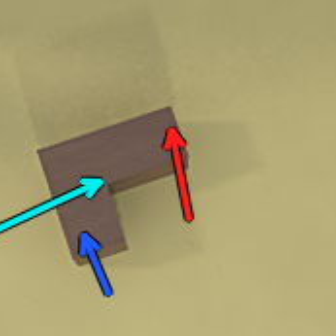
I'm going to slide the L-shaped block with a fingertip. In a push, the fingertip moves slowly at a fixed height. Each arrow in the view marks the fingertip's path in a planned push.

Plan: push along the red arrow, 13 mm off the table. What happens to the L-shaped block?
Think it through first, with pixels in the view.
The push goes from [188, 218] to [171, 130].
In the view, it goes mostly up.
The center of mass is at [107, 179].
The push's line passes right of the center of mass.
Pushing up, right of the center of mass, turns it counterclockwise.
Answer: It slides, and turns counterclockwise by about 30° (seen from above).
